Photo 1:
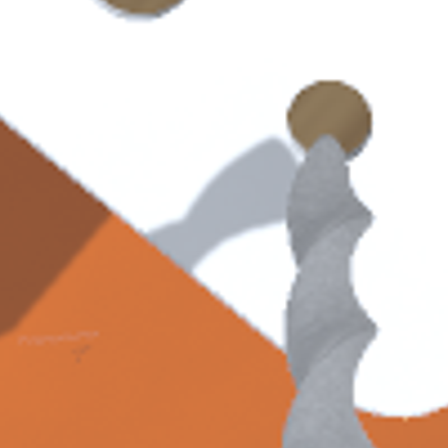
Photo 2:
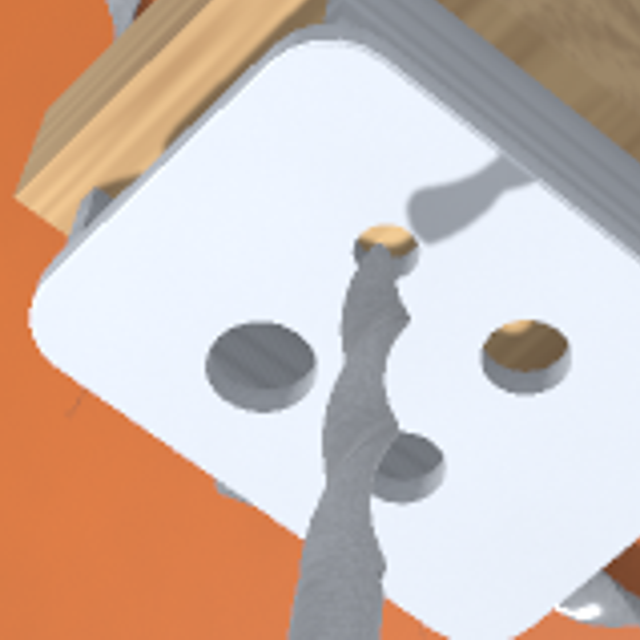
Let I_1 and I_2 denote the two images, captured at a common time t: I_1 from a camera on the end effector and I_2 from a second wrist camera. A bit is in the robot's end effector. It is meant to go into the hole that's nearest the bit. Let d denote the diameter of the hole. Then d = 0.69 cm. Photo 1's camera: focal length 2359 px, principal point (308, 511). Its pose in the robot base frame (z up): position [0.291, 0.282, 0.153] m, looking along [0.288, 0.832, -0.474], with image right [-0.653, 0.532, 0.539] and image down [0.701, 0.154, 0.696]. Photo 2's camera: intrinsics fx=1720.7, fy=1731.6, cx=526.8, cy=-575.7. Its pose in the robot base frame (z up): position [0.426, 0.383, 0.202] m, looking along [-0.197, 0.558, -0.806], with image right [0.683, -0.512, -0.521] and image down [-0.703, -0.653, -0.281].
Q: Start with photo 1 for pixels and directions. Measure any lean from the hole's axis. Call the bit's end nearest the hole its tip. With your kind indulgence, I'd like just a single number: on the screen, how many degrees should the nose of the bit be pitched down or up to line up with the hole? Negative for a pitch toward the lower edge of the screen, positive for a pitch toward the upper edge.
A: -13°
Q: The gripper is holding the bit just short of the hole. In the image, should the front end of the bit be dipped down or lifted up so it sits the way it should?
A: down
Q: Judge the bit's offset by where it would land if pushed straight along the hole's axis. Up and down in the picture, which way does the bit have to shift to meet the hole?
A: Up
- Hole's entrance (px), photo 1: (329, 123)
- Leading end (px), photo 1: (330, 172)
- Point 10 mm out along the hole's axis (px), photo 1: (328, 151)
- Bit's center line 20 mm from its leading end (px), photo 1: (331, 301)
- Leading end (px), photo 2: (381, 275)
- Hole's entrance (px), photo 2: (386, 252)
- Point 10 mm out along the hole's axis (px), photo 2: (379, 329)
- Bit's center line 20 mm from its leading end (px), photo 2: (365, 400)
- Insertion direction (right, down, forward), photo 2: [-0.01, -0.28, 0.96]
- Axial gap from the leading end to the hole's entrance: 5.9 mm
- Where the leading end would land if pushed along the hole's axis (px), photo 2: (385, 231)
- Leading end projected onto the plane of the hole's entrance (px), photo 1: (331, 155)
